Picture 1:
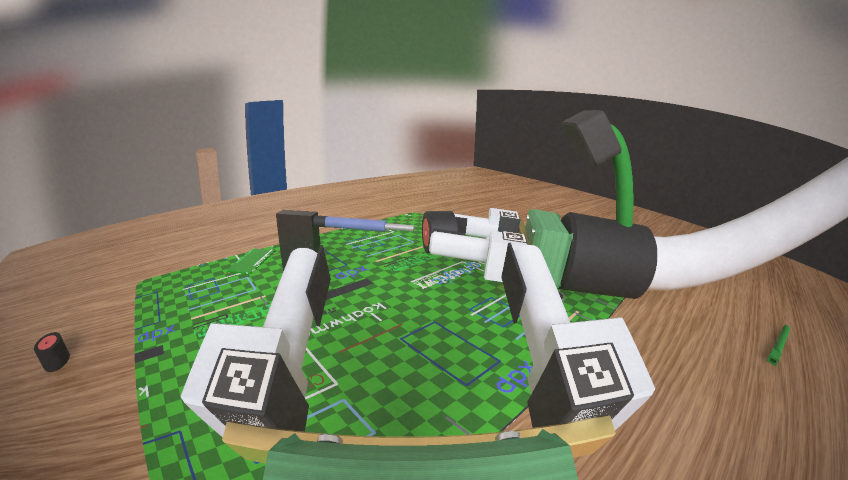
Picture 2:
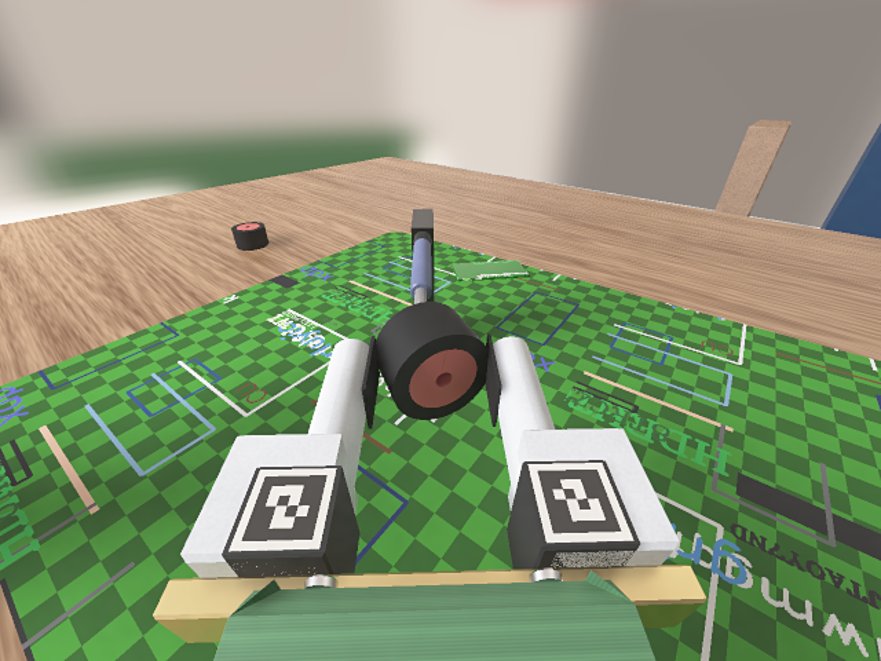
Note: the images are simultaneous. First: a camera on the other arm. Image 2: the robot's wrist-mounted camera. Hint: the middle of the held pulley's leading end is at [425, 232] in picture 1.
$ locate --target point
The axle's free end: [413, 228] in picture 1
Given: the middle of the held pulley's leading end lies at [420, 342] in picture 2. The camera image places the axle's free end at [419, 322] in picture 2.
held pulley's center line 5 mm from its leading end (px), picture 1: [432, 232]
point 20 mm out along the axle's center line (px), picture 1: [439, 230]
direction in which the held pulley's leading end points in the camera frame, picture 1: [-0.98, 0.03, -0.21]
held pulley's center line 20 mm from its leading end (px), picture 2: [443, 378]
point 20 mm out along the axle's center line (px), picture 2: [418, 355]
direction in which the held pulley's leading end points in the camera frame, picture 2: [-0.40, -0.53, 0.75]
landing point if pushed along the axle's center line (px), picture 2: [420, 327]
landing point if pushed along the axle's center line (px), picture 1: [413, 231]

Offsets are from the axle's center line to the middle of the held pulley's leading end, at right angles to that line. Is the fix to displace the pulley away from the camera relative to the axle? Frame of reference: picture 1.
No

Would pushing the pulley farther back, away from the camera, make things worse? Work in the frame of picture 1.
Yes

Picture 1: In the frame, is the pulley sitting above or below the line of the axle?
Below

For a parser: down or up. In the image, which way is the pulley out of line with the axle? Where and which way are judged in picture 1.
down

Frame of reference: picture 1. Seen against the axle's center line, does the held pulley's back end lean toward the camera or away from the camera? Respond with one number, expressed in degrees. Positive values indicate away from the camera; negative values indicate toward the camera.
21

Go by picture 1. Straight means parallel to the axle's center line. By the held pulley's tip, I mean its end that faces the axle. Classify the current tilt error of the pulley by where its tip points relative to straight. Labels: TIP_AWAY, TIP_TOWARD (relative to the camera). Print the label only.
TIP_TOWARD

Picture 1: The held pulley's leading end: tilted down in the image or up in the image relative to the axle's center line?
down

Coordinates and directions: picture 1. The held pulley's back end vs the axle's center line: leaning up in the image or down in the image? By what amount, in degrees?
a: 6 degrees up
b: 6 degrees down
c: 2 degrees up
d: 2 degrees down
a

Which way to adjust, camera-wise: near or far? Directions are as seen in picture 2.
Near.

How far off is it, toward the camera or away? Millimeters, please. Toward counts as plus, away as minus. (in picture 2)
-2 mm
